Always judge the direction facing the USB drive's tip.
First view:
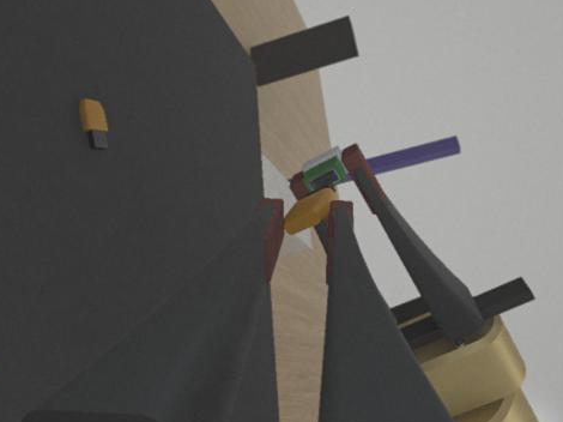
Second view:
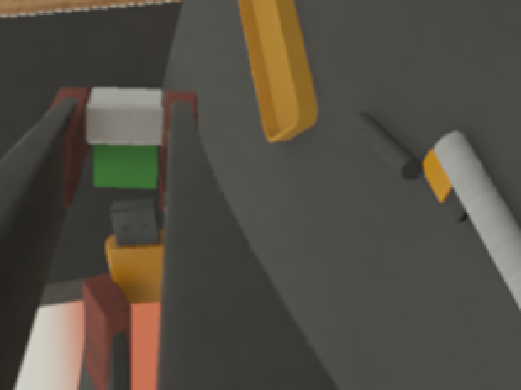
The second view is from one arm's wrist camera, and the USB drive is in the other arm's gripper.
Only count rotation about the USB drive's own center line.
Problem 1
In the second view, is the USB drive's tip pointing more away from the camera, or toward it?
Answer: toward
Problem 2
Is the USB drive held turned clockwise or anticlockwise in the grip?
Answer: clockwise
